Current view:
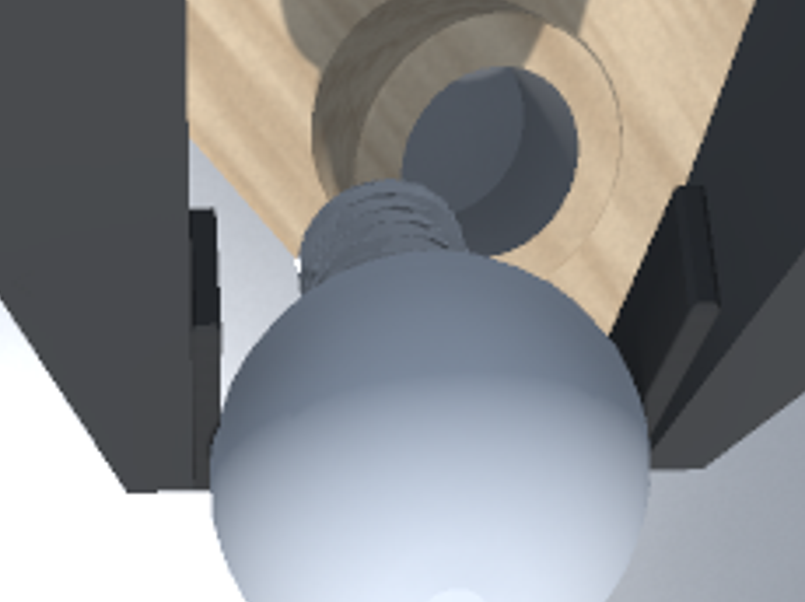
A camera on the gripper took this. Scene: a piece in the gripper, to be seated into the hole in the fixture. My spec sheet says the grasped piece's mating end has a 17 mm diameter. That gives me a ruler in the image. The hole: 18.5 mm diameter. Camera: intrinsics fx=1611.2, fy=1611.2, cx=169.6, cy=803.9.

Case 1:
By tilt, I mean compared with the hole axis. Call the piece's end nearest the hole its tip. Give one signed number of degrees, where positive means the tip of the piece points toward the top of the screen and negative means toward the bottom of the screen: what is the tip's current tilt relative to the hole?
12

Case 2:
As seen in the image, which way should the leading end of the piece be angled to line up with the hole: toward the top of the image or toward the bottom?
bottom

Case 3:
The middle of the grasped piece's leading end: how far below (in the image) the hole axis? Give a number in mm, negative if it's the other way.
+7.1

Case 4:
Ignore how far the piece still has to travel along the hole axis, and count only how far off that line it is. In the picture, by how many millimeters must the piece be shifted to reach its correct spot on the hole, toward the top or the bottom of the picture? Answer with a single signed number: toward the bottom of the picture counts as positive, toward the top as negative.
-7.1 mm

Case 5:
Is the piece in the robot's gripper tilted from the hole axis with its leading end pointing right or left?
right

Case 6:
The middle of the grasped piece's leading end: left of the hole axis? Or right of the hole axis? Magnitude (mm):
left, 12.4 mm

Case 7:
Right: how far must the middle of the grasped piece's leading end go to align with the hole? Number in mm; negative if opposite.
+12.4
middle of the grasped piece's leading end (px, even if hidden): [379, 256]
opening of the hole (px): [490, 165]
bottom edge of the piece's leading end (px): [372, 326]
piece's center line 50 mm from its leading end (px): [443, 566]
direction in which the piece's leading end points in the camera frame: [-0.01, -0.72, 0.69]
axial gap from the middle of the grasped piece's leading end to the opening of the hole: 5.6 mm
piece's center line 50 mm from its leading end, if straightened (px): [552, 443]
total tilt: 14 degrees
